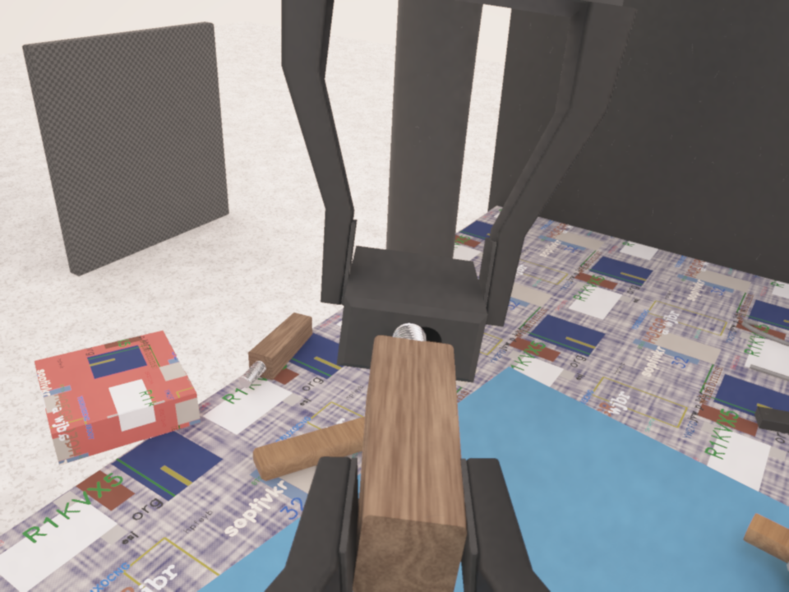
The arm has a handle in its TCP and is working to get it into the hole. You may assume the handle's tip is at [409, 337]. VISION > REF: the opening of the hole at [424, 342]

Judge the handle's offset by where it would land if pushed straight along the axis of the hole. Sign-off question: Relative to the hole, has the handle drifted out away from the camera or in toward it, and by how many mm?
In toward the camera, 2 mm
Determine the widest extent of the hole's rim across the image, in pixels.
35 px
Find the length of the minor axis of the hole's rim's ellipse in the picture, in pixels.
31 px
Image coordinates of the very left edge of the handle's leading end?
[393, 338]
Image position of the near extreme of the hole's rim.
[423, 326]
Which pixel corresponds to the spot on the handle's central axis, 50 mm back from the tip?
[408, 432]
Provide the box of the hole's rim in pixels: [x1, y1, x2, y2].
[406, 326, 442, 358]
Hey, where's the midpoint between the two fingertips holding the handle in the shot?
[408, 492]
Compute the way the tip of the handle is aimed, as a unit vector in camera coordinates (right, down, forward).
[0.02, -0.38, 0.93]
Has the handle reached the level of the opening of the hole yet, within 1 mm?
yes
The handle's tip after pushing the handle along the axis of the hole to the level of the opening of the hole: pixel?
[409, 337]
